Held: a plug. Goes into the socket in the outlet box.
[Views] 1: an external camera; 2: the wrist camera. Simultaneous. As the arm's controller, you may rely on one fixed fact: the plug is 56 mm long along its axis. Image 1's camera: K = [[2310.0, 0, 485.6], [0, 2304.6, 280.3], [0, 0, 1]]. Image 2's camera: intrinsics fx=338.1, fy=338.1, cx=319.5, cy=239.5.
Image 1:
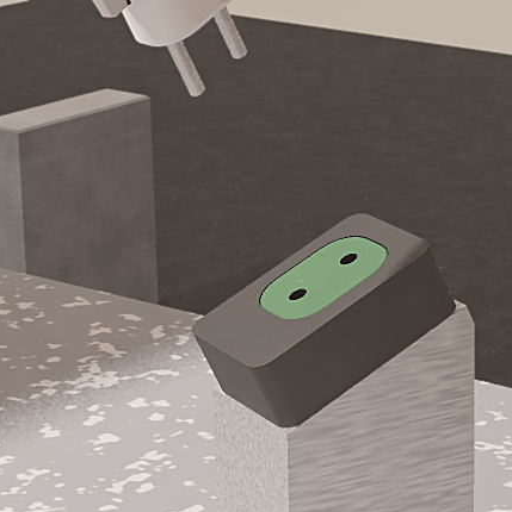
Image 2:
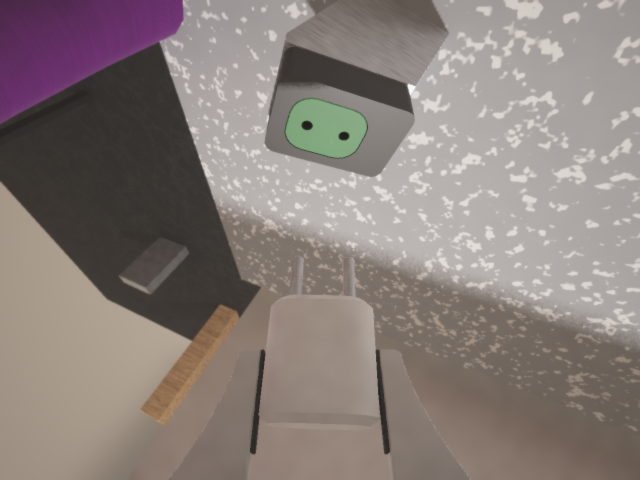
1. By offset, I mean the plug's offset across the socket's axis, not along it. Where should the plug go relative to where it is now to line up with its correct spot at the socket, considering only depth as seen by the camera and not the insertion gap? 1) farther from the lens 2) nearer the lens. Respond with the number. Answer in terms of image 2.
2
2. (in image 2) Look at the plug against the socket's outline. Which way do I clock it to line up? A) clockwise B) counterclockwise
A
